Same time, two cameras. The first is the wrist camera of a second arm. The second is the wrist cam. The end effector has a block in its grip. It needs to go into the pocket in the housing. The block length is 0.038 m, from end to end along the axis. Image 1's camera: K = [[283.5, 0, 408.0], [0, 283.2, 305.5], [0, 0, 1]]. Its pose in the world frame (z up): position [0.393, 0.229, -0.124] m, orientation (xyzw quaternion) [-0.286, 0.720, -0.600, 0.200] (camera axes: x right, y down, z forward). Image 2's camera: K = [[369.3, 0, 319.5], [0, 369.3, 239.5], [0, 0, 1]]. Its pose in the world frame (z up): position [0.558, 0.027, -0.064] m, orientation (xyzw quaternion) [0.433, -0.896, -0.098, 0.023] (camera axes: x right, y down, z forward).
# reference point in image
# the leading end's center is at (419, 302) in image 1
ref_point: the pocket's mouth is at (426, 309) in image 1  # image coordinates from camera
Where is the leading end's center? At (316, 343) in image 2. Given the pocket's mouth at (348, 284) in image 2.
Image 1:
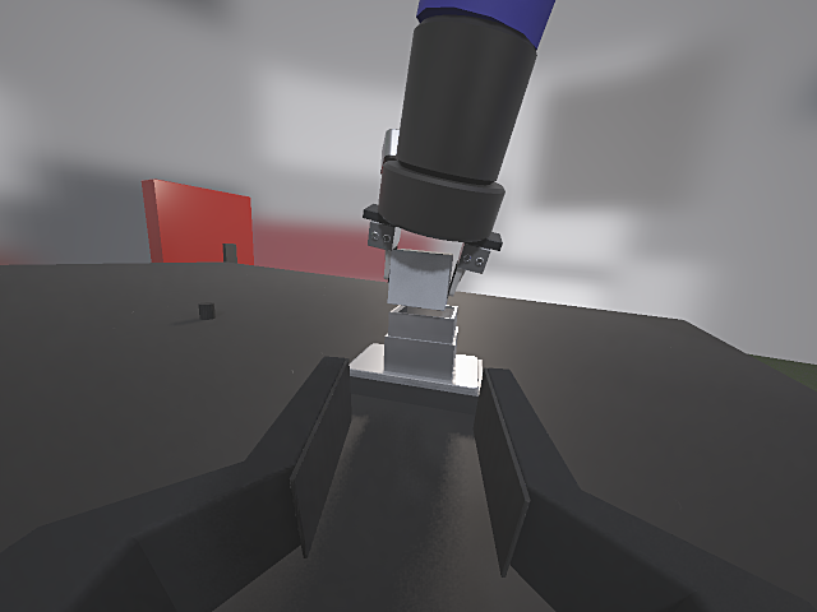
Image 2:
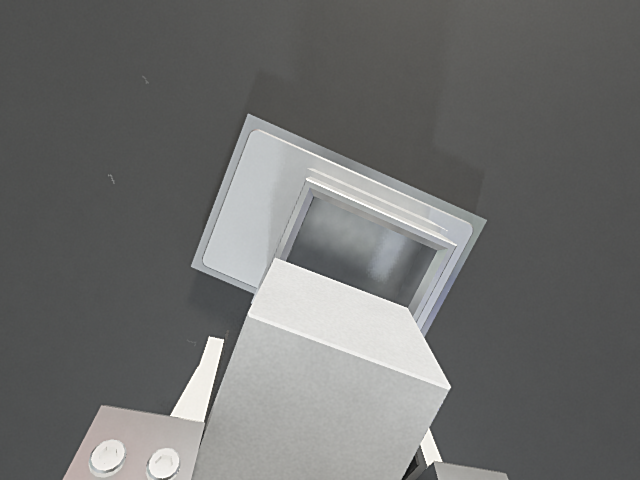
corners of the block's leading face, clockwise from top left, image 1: (388, 303), (400, 294), (447, 300), (444, 311)
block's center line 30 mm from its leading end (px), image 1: (424, 262)
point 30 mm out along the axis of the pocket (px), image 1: (428, 272)
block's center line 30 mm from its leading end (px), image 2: (313, 412)
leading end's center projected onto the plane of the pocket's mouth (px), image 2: (317, 330)
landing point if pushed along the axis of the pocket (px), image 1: (419, 313)
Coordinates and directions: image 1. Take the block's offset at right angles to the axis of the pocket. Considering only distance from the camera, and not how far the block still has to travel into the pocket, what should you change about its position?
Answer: Move it farther from the camera
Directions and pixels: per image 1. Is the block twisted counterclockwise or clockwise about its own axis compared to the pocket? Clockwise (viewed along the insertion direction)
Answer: counterclockwise
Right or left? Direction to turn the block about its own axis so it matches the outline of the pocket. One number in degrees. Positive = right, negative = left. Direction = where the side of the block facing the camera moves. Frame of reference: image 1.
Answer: -2
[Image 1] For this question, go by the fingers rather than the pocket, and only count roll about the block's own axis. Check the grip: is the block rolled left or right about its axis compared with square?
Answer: left
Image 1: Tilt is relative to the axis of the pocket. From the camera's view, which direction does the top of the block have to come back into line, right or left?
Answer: Left
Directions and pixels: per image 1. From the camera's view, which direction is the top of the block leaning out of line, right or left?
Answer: Right
